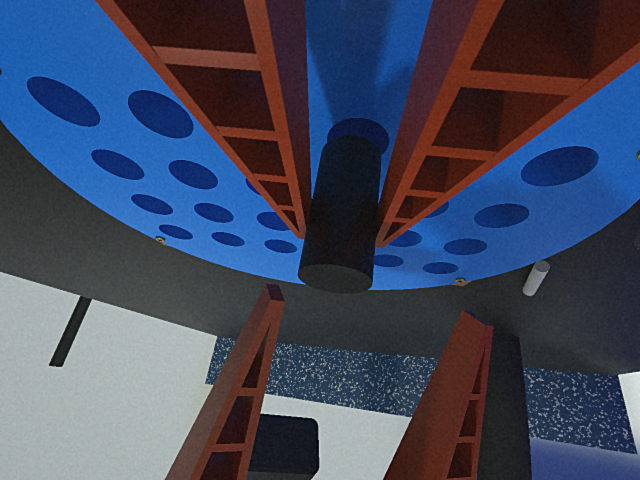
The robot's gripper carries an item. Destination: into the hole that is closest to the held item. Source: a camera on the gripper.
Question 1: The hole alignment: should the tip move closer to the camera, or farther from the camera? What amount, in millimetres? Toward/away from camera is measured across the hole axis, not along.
Closer, 3 mm

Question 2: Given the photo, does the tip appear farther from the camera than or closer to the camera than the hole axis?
Farther

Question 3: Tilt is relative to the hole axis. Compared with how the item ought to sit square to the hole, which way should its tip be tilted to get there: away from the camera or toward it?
Toward it

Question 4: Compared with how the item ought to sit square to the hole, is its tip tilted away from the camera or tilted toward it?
Away from the camera
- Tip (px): [350, 158]
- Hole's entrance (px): [357, 141]
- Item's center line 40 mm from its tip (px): [337, 258]
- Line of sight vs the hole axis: 47 deg
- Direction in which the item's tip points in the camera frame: [0.15, -0.87, 0.47]
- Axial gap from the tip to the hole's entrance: 5 mm
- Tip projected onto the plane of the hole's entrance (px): [352, 147]
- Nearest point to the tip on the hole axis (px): [356, 152]
